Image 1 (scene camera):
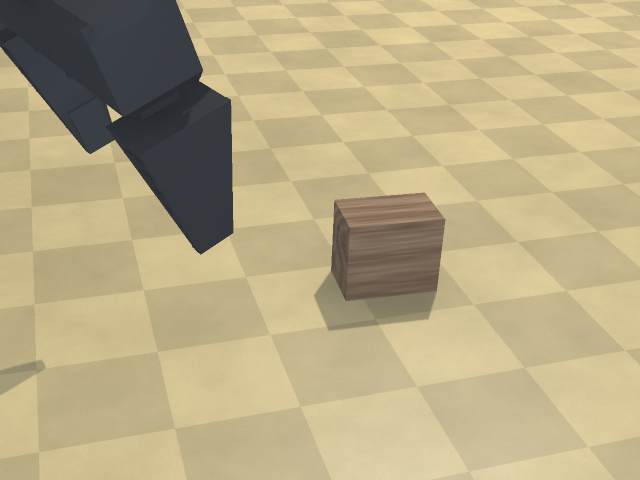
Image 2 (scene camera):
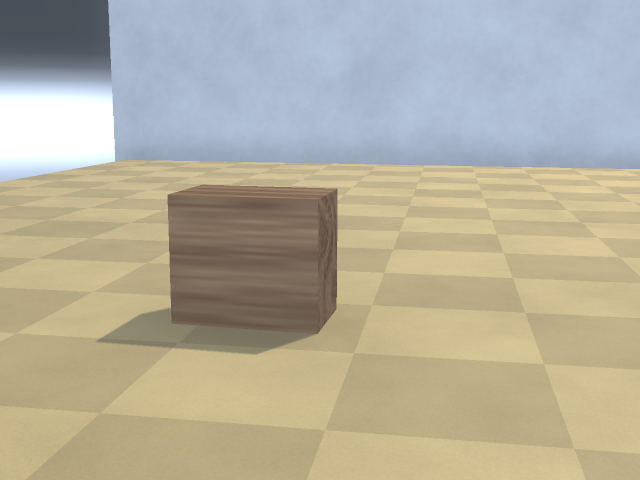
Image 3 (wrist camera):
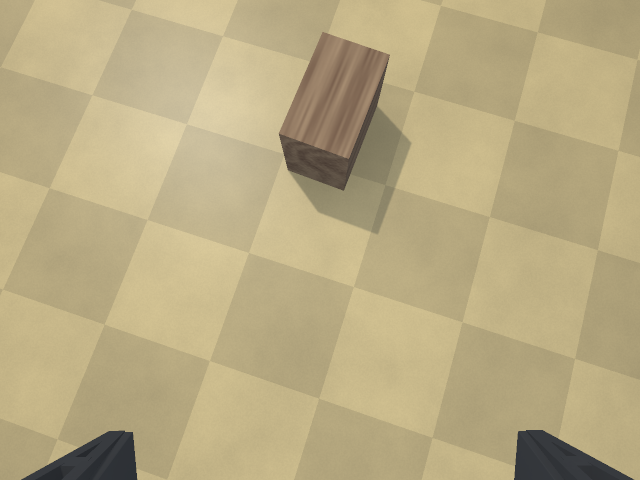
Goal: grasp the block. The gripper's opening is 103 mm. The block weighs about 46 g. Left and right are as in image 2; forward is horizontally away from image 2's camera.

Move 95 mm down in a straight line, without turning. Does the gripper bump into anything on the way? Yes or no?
Yes
